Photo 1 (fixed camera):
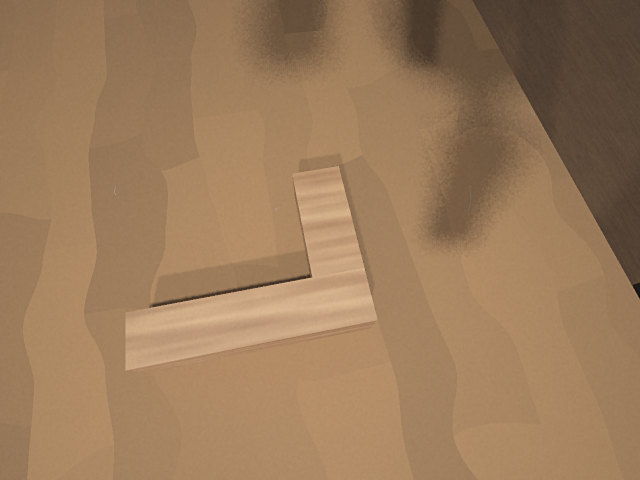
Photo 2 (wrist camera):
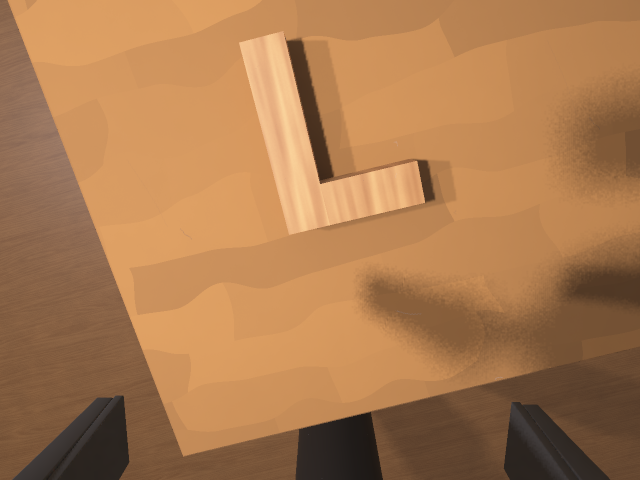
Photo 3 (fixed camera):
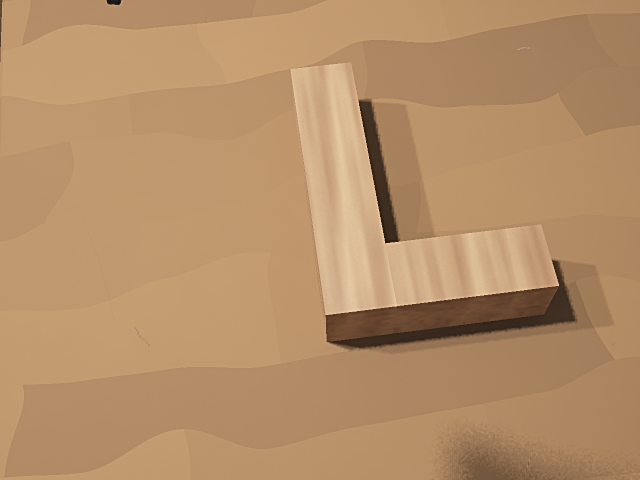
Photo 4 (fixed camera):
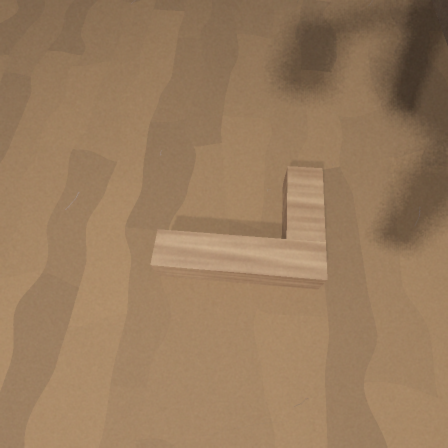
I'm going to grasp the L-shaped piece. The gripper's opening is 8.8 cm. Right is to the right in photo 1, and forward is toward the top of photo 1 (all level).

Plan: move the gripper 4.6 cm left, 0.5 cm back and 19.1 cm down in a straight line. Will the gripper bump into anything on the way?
Yes
